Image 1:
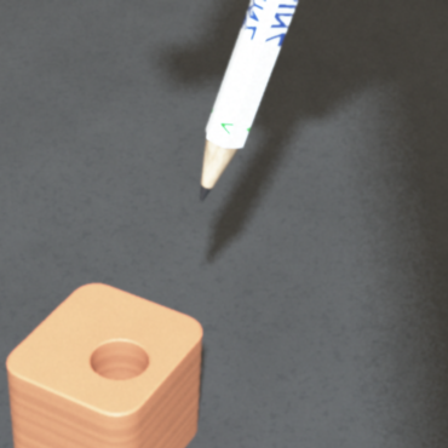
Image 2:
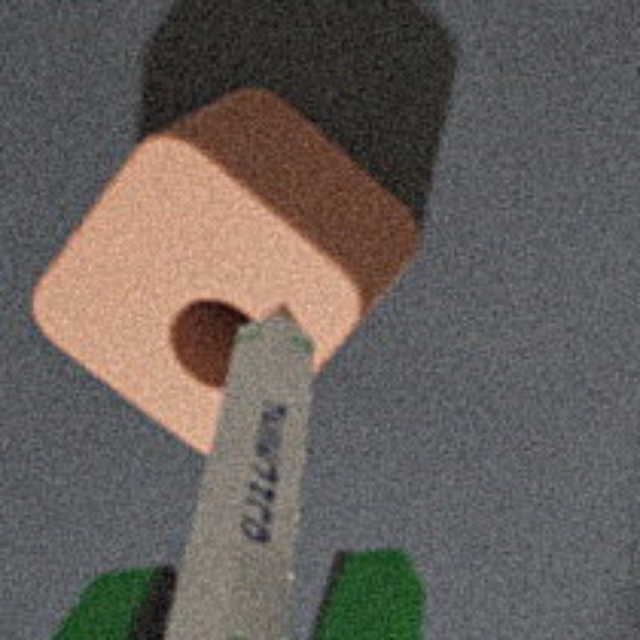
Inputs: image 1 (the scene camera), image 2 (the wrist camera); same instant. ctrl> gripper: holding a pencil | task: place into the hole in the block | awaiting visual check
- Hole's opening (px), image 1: [119, 359]
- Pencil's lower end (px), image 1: [201, 199]
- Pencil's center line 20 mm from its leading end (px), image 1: [228, 126]
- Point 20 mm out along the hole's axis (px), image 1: [119, 294]
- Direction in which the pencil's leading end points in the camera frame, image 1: [-0.25, 0.76, 0.60]
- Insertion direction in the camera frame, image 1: [0.02, 0.75, 0.67]
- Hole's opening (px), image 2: [218, 345]
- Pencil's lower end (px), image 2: [283, 306]
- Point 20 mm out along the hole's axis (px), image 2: [163, 395]
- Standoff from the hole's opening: 31.4 mm
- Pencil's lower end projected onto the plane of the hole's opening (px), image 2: [357, 236]
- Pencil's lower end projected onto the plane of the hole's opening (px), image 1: [196, 302]

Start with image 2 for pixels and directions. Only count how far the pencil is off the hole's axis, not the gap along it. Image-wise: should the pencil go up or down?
Down

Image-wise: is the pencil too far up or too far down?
Too far up

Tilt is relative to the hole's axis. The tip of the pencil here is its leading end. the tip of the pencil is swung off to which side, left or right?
left
